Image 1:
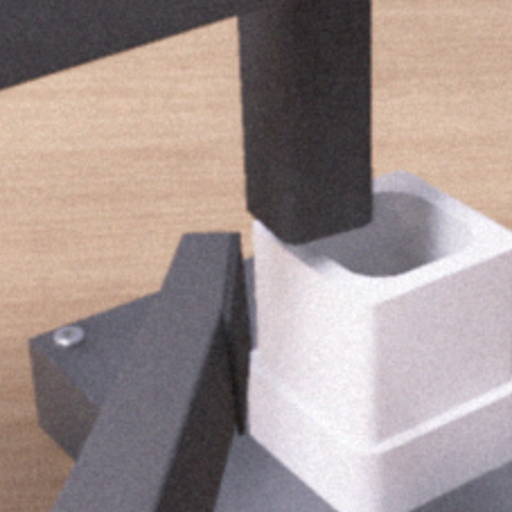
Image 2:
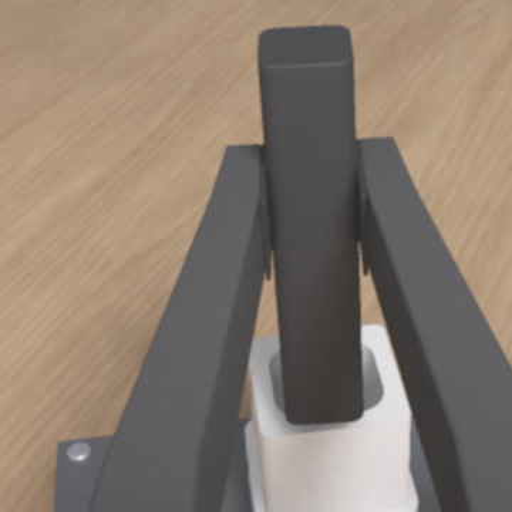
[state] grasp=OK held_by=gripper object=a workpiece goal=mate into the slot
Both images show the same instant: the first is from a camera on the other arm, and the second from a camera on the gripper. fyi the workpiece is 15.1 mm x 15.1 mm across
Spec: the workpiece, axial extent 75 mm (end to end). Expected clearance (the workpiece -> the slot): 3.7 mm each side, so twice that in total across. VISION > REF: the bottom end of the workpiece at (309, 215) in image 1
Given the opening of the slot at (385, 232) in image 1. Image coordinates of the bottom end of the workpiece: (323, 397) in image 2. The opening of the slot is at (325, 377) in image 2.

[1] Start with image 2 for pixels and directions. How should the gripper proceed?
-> Turn the workpiece 7° counterclockwise, as seen from its top. Move the workpiece 12.6 mm to the far side. Then push it straight in.
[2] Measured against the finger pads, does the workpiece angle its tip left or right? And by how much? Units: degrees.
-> 0°
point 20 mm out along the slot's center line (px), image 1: (386, 113)
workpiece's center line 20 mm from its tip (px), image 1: (305, 89)
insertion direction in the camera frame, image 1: [-0.01, 0.86, 0.52]
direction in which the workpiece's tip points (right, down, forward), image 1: [-0.01, 0.87, 0.50]
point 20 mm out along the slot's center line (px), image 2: (323, 301)
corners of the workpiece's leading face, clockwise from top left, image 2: (284, 373), (359, 369), (365, 423), (285, 427)
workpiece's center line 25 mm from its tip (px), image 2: (318, 295)
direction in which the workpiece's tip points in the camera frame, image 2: [0.04, 0.86, 0.52]
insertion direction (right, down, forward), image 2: [0.02, 0.85, 0.52]
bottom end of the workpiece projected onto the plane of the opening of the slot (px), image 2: (324, 421)
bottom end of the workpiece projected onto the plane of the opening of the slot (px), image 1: (309, 252)
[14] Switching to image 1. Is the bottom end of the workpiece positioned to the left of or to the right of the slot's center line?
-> left
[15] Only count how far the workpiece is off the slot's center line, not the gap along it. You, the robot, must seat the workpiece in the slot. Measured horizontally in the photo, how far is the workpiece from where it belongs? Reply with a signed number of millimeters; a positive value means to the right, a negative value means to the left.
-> -11.4 mm
